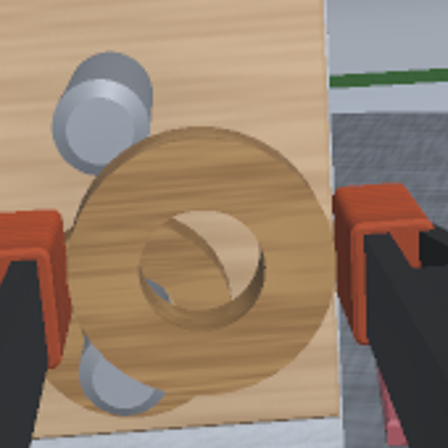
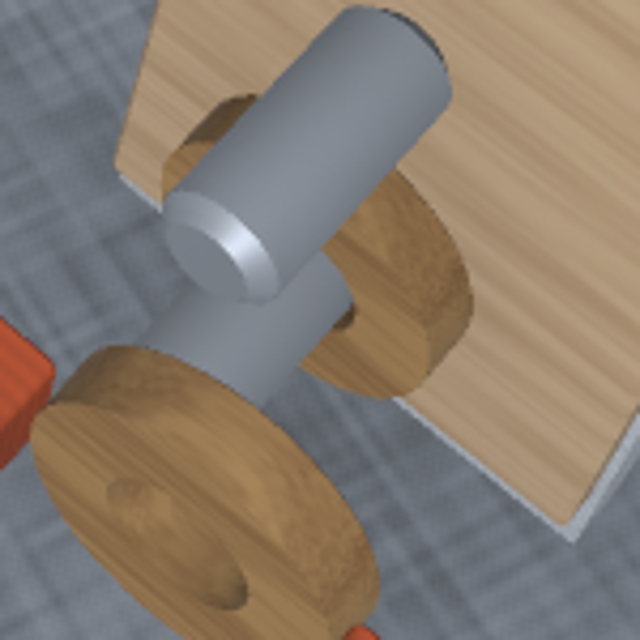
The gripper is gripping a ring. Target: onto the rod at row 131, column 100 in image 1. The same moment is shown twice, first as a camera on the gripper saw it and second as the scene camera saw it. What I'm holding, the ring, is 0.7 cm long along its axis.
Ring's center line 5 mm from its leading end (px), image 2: (192, 524)
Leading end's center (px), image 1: (199, 252)
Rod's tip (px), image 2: (206, 262)

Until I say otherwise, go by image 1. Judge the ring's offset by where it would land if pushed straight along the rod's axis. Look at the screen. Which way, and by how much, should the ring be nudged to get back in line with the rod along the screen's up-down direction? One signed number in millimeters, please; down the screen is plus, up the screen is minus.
-13.1 mm

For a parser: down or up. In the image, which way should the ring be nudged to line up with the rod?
up
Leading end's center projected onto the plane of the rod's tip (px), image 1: (197, 234)
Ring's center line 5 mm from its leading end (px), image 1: (201, 265)
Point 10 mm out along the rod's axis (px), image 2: (132, 342)
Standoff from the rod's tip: 7.8 mm

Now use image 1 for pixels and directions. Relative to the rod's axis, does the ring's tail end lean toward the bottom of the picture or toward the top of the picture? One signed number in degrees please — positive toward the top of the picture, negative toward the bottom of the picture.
0.0
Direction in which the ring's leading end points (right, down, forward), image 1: [-0.04, -0.31, 0.95]
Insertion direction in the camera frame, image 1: [-0.01, -0.31, 0.95]
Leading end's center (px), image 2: (227, 482)
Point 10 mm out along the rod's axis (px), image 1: (95, 148)
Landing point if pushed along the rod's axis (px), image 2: (283, 419)
